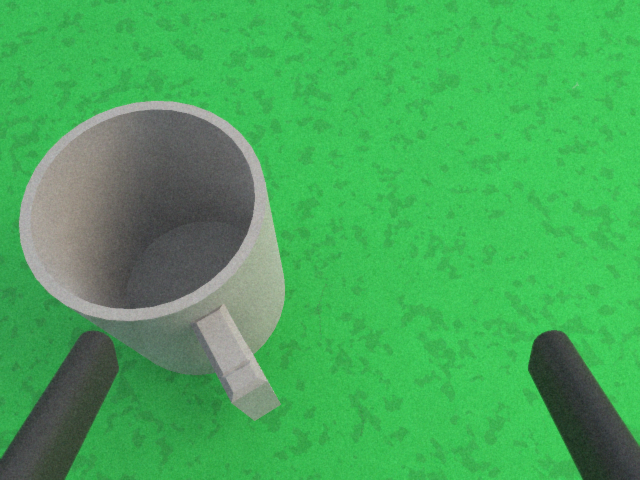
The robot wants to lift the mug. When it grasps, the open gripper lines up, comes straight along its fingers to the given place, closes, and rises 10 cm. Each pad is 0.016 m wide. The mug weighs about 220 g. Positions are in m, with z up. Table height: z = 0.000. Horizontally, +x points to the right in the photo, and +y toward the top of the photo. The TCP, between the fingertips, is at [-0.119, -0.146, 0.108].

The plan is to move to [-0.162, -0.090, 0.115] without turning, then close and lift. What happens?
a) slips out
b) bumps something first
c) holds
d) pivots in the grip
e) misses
e

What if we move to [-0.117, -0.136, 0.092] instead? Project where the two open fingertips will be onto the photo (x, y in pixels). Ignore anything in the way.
[148, 332] and [513, 332]

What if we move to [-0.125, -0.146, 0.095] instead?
[111, 364] and [491, 364]
